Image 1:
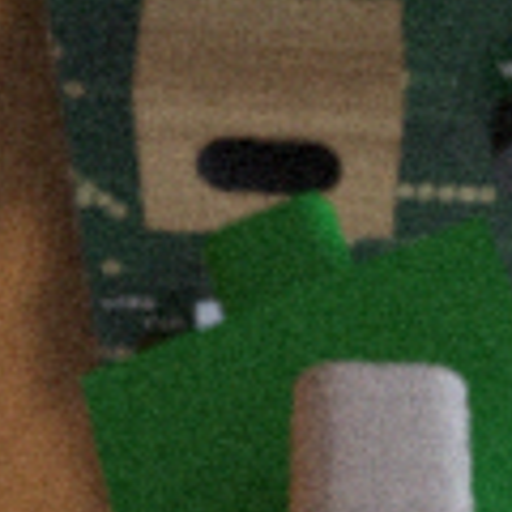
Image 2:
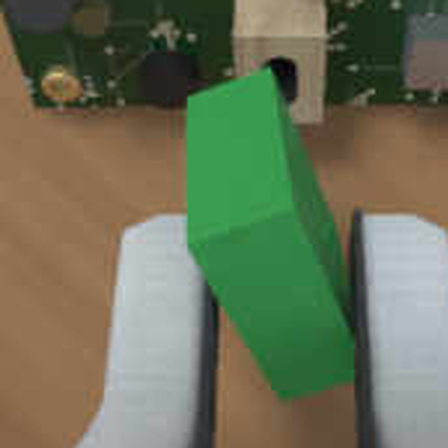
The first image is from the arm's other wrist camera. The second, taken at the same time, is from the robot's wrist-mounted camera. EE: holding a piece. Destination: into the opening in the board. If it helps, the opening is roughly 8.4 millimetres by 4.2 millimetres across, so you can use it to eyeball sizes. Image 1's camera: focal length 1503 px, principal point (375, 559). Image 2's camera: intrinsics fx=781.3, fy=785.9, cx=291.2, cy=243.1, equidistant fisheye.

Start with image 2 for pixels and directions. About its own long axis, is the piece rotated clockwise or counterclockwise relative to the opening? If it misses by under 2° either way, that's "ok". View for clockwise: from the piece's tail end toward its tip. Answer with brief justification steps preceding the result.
Across its tip, its midline runs from (247, 130) to (274, 120)
Matched to the opening, that would run from (246, 126) to (275, 124)
So it's rolled about 19° counterclockwise
Final answer: counterclockwise

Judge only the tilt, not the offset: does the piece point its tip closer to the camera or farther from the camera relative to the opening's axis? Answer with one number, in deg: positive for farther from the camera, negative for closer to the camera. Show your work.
If it were straight, the piece would be seen about 48° from end-on
It's seen about 32° from end-on
Its tail end leans 48 - 32 = 16° closer to the camera, so its tip points farther from the camera
Final answer: 16

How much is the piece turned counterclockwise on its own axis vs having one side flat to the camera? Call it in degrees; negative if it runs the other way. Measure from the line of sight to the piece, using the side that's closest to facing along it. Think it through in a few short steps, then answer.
Across its tip, its midline runs from (247, 130) to (274, 120)
Square to the camera, that would run from (246, 127) to (275, 123)
So it's rolled about 14° counterclockwise
Final answer: 14

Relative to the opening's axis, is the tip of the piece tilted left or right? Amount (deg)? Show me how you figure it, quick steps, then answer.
Tip at (261, 125)
20 mm back along its center line: (276, 244)
If it were straight, that would be at (257, 283)
The difference has a component of 18.9 px right
At about 10.74 px/mm, that's 18.9 / 10.74 = 1.8 mm
Its tail end leans asin(1.8 / 20) = 5° that way, so its tip points left
Final answer: 5° left

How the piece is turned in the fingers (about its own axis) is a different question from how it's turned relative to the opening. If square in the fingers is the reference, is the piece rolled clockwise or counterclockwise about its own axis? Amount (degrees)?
20° counterclockwise
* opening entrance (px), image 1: (269, 167)
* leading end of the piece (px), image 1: (266, 227)
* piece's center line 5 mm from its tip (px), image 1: (290, 302)
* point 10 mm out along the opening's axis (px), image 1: (262, 300)
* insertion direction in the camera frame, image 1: [-0.01, -0.84, 0.54]
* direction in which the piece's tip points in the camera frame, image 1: [-0.28, -0.86, 0.43]
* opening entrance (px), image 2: (280, 82)
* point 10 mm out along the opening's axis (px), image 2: (279, 148)
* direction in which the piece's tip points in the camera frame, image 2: [-0.10, -0.65, 0.75]
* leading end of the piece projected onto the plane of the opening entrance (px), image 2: (262, 82)
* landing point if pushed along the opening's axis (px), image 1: (271, 138)

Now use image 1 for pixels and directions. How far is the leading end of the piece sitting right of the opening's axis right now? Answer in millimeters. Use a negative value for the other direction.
0.0
